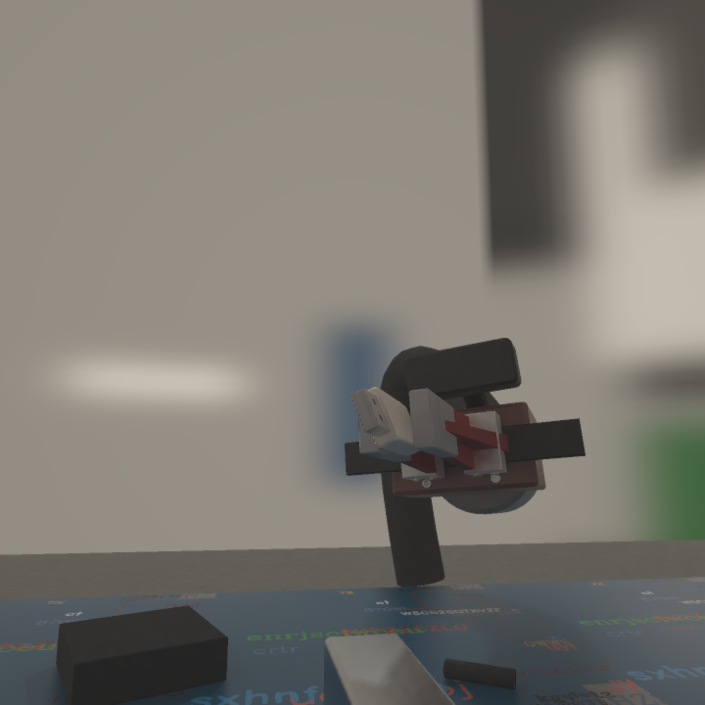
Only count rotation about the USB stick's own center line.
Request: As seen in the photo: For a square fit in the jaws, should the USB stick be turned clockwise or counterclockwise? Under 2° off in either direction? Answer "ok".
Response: Clockwise
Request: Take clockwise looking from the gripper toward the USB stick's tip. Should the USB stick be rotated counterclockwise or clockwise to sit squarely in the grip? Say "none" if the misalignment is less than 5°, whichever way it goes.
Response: Counterclockwise
